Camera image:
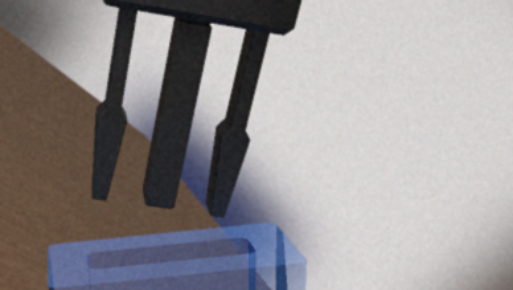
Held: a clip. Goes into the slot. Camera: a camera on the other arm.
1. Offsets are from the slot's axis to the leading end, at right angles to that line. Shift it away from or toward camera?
Toward
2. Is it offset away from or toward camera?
Away
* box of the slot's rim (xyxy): [86, 236, 257, 270]
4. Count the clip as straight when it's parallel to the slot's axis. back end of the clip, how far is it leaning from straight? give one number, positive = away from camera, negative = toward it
-4°
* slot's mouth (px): (169, 252)
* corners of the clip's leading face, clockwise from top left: (91, 184), (218, 203), (224, 218), (91, 199)
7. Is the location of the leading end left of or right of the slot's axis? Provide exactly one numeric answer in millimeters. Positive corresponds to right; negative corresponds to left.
-1
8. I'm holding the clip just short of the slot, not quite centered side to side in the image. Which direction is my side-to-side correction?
Rightward.
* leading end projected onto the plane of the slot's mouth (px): (158, 227)
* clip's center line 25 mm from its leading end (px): (192, 25)
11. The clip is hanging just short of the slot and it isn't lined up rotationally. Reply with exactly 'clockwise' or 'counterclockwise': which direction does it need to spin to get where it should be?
counterclockwise
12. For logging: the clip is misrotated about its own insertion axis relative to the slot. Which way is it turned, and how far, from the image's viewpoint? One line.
clockwise 2 degrees
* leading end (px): (157, 201)
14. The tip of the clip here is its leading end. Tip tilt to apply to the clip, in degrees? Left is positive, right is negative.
-14°
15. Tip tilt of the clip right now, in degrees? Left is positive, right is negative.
+14°
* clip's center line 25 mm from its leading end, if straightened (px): (147, 21)
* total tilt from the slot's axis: 15 degrees
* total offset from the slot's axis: 12 mm
